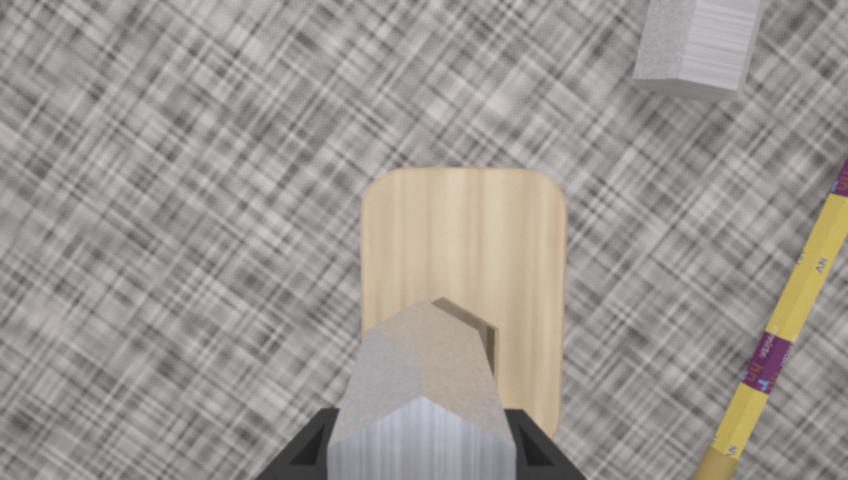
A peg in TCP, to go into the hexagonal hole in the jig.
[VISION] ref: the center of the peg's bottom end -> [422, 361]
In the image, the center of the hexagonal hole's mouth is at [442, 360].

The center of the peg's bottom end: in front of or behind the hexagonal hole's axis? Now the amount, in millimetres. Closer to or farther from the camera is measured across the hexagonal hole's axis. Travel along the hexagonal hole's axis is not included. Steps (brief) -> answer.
Tip at [422, 361], hexagonal hole at [442, 360]
Gap along the axis ≈ 10.3 mm
Pushed straight in, it lands at [422, 349]
Its miss has a component of 11.5 px toward the viewer
Scale that way ≈ 3.53 px/mm
Offset = 11.5 / 3.53 = 3.3 mm
Final answer: 3.3 mm in front
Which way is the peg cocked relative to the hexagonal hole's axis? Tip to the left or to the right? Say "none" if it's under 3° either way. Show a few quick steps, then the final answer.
Tip at [422, 361]
50 mm back along its center line: [421, 451]
If it were straight, that would be at [421, 451]
The difference has a component of 0.0 px to the left
At about 5.59 px/mm, that's 0.0 / 5.59 = 0.0 mm
Its tail end leans asin(0.0 / 50) = 0° that way
Final answer: none
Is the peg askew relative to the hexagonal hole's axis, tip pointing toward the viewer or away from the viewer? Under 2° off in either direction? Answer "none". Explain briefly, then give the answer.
Tip at [422, 361]
50 mm back along its center line: [421, 451]
If it were straight, that would be at [421, 451]
The difference has a component of 0.0 px away from the viewer
At about 5.3 px/mm, that's 0.0 / 5.3 = 0.0 mm
Its tail end leans asin(0.0 / 50) = 0° that way
Final answer: none
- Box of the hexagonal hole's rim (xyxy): [389, 304, 495, 415]
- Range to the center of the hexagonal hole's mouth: 17.6 cm
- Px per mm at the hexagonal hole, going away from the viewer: 3.5
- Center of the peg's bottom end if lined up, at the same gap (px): [443, 373]
